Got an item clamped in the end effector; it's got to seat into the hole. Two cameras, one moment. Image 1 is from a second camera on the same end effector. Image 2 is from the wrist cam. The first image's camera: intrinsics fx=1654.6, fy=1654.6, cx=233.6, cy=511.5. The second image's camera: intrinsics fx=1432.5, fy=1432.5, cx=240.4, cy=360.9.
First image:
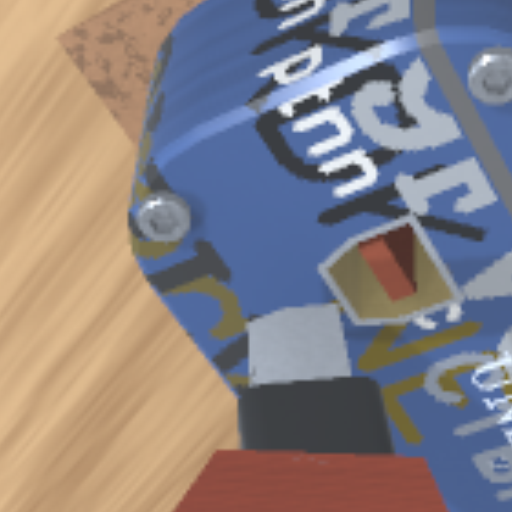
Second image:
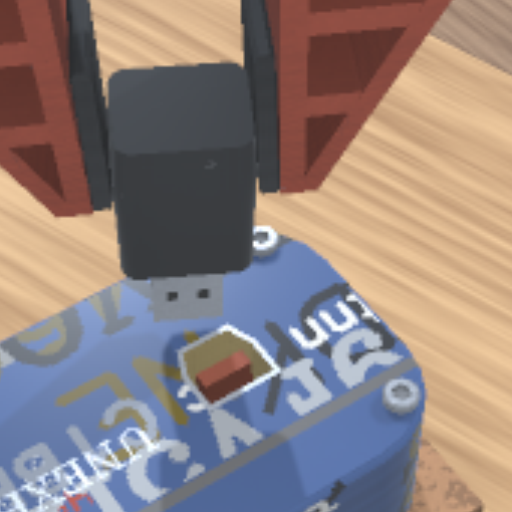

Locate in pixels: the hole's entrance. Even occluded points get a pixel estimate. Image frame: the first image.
(387, 277)

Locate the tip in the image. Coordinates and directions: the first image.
(292, 343)

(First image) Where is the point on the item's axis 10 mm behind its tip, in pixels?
(306, 426)

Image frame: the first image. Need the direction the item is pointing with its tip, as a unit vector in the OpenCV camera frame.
[-0.08, -0.72, 0.69]

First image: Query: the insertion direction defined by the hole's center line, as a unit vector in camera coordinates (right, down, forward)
[0.06, -0.75, 0.66]

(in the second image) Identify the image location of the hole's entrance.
(223, 364)

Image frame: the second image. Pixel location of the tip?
(186, 293)

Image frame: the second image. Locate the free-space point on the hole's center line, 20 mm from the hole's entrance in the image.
(215, 251)

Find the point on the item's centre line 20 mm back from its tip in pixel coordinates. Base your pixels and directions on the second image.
(183, 194)

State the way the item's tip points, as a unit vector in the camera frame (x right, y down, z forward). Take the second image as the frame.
[-0.02, 0.48, 0.88]

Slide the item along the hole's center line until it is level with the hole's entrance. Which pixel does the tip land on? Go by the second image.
(188, 316)

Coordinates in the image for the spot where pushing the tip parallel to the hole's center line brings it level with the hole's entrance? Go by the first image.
(294, 308)

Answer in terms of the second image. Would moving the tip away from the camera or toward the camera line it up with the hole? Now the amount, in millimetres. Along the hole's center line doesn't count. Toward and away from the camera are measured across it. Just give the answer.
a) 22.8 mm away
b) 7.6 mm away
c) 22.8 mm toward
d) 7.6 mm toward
d

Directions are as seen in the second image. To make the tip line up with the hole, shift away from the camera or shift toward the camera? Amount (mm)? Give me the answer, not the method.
Toward, 7.6 mm

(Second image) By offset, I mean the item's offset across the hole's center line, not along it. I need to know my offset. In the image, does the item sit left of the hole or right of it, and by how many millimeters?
Left of it, 3.7 mm

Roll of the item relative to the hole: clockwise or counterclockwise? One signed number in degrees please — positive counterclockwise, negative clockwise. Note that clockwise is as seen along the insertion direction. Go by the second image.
-28

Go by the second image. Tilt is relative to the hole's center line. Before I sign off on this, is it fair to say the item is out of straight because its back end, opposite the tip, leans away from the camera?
No

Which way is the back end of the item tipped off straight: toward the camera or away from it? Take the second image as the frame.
The back end is tipped toward the camera.

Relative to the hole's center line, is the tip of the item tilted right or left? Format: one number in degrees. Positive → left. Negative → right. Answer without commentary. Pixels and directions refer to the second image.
2
